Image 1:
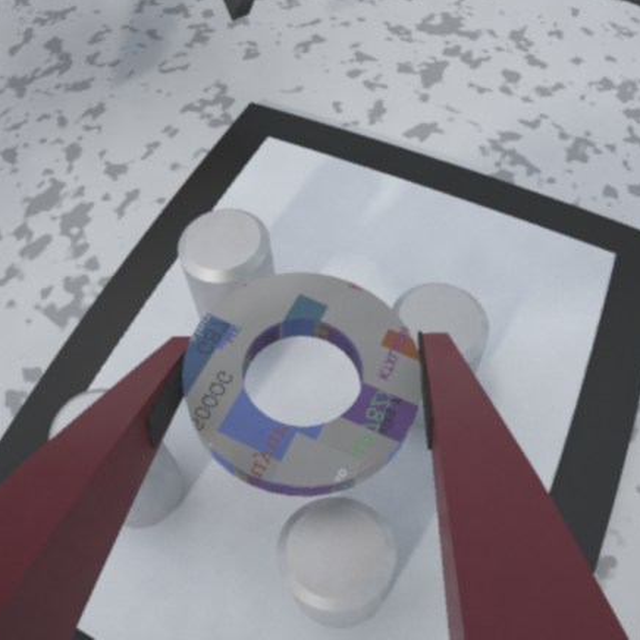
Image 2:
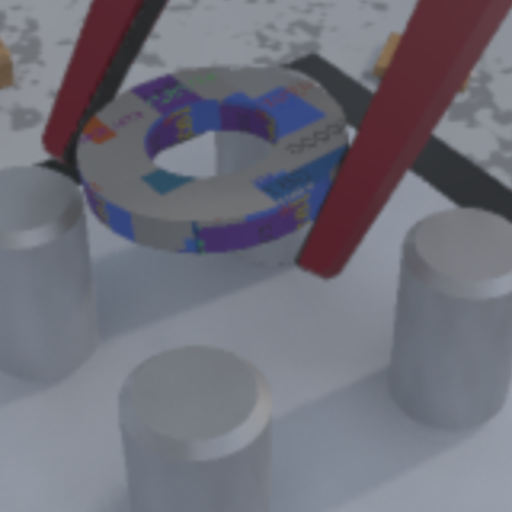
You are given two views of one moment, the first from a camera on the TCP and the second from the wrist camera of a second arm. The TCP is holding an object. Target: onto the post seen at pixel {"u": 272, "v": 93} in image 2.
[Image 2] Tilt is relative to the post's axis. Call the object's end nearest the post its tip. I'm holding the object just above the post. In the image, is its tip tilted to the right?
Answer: Yes
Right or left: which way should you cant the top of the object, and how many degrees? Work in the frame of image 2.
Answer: Right, 4.4 degrees
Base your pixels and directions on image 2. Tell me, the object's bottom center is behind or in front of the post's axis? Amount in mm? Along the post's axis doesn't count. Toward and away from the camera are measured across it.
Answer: In front, 30 mm
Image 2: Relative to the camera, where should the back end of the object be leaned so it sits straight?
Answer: Toward the camera
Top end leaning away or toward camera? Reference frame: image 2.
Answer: away
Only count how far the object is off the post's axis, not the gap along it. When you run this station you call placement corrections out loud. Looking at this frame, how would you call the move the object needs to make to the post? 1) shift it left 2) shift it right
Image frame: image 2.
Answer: 2
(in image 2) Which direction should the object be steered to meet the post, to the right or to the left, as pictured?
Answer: It should be steered to the right.
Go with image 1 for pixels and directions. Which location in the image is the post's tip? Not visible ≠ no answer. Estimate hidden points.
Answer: [335, 550]
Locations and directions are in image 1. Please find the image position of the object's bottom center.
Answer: [302, 386]
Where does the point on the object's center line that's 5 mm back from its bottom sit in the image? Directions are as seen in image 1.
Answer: [302, 374]
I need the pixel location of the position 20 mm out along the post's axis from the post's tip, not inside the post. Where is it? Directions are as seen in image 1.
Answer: [332, 523]
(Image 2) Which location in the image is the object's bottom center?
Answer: [215, 168]
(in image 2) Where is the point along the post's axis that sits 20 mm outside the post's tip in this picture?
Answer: [272, 1]
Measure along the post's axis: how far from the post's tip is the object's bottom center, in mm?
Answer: 5 mm
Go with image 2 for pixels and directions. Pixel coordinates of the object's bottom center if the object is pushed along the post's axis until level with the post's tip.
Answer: [216, 192]
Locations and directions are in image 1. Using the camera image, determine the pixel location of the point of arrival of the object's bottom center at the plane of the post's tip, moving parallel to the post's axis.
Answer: [303, 397]
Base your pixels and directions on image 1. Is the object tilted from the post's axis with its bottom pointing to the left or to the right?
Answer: Left
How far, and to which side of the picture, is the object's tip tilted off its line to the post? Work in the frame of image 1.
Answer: 4.8° to the left
